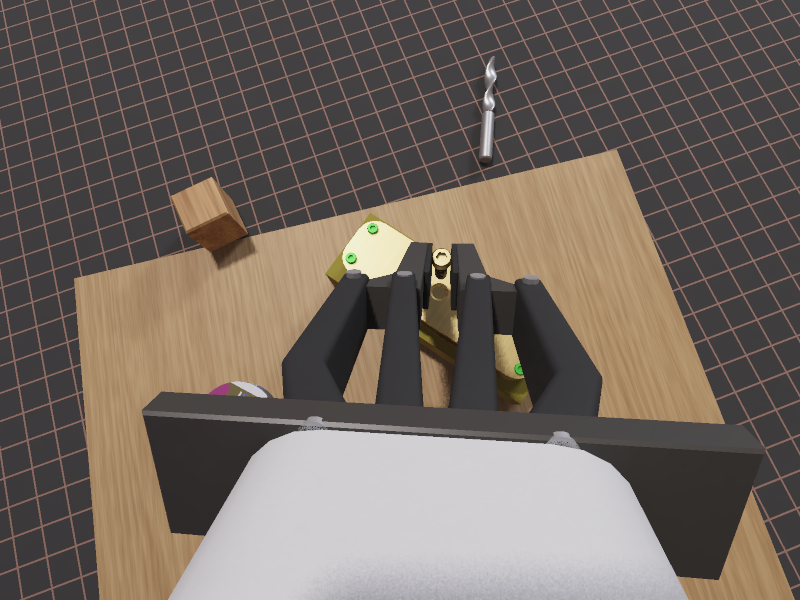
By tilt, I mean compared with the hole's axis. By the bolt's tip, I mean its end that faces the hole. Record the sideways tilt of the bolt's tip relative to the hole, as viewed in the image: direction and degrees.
Right, 3°
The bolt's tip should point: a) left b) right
a
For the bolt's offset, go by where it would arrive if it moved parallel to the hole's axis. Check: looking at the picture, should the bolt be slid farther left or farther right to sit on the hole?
Farther right
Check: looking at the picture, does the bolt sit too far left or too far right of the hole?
Too far left
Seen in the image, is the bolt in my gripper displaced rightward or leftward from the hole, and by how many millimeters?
Leftward, 0.9 mm
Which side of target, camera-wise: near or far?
Far.
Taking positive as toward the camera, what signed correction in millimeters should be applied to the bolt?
+4.3 mm
